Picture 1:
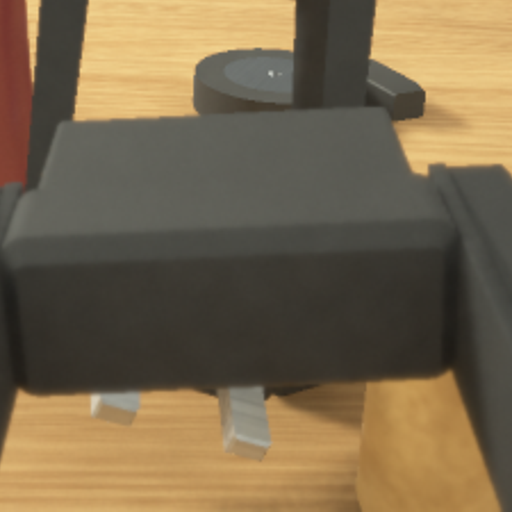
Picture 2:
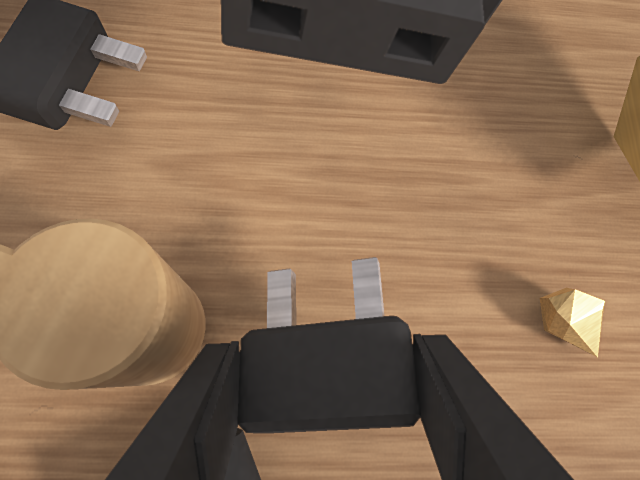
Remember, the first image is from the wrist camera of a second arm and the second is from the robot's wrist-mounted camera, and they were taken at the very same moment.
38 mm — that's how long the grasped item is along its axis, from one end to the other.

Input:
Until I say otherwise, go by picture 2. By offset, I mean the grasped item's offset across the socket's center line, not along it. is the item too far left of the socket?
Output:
yes
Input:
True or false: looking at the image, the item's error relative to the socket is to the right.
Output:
False
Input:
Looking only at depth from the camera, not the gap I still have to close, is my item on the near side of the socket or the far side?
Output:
It's on the far side.
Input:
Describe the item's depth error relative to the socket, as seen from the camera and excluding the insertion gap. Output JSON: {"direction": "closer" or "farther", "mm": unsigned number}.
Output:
{"direction": "farther", "mm": 55.4}
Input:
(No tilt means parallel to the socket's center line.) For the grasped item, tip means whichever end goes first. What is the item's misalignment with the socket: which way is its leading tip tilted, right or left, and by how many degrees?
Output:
Left, 5.0 degrees
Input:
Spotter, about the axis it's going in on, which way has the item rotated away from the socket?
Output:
Counterclockwise
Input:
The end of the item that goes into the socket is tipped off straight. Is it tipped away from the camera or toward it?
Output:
away
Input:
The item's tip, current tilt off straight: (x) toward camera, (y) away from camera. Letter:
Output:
y
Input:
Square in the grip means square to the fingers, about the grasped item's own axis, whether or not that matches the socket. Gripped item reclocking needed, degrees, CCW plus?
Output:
-13.7°
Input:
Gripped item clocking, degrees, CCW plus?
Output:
+13.7°
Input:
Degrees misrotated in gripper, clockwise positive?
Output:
-13.7°
